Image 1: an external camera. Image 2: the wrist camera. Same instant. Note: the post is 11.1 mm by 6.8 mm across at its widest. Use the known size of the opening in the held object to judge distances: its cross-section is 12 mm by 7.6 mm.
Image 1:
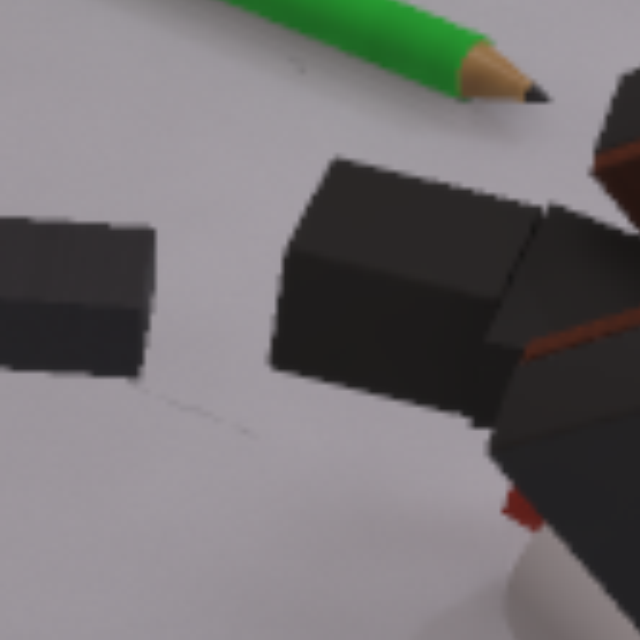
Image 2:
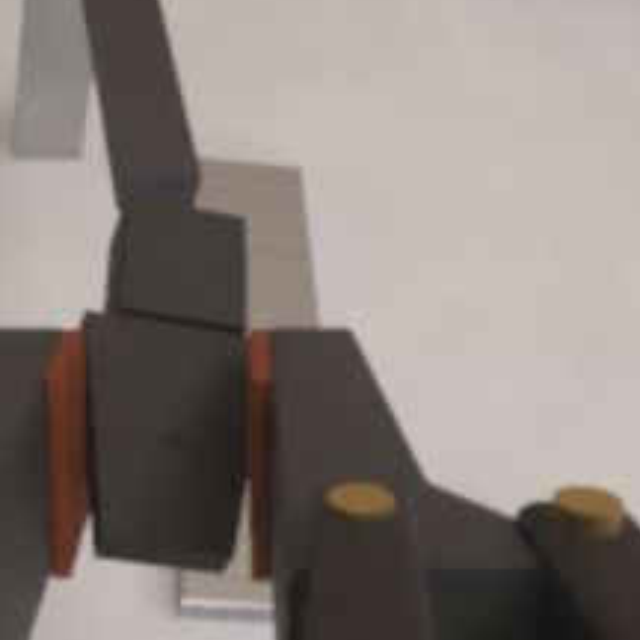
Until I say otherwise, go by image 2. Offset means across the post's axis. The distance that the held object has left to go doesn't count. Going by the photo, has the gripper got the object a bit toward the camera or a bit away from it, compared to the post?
A bit toward the camera, 5 mm.
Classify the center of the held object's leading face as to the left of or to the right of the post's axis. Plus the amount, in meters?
0.001 m right
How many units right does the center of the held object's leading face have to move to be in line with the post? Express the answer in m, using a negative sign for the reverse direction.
-0.001
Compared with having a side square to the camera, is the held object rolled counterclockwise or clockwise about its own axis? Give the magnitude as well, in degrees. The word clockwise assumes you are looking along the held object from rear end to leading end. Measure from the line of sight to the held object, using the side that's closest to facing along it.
13 degrees clockwise
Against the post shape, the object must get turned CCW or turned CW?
CCW
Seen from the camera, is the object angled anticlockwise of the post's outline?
No
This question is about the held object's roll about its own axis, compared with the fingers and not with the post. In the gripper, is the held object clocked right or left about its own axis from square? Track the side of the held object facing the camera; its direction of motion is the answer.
right
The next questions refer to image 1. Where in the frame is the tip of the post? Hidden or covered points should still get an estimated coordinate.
(147, 303)
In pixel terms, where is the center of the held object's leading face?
(300, 261)
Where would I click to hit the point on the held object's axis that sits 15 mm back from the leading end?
(487, 307)
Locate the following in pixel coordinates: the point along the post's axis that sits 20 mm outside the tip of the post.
(404, 321)
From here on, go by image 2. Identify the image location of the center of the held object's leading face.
(176, 231)
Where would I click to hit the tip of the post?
(158, 193)
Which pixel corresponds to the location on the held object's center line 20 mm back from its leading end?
(171, 365)
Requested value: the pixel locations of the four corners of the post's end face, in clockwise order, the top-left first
(122, 175), (201, 175), (193, 209), (116, 210)
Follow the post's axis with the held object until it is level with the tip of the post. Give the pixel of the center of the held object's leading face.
(162, 166)
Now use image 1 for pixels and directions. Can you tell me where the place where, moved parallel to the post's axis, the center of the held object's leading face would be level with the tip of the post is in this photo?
(148, 250)
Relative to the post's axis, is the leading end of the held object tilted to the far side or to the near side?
far side
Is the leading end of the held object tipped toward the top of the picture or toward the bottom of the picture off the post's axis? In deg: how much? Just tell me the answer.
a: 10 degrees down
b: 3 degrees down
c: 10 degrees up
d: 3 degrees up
c
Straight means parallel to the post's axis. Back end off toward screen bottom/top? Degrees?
Toward screen bottom, 10°
